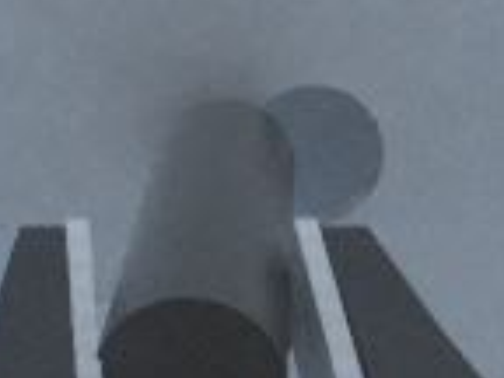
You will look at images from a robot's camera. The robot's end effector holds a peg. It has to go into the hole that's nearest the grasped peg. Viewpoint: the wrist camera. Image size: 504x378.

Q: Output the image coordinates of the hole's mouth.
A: (309, 157)
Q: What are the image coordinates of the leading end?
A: (223, 168)
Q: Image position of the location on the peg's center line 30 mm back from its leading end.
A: (197, 332)
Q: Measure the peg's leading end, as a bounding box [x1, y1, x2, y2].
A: [154, 99, 294, 234]
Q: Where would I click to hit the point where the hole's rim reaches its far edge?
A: (328, 223)
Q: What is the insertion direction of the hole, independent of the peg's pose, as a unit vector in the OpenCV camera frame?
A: [0.08, -0.40, 0.91]
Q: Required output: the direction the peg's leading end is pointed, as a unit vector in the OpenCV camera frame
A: [0.18, -0.40, 0.90]
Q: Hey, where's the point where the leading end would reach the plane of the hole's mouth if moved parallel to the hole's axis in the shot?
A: (222, 161)
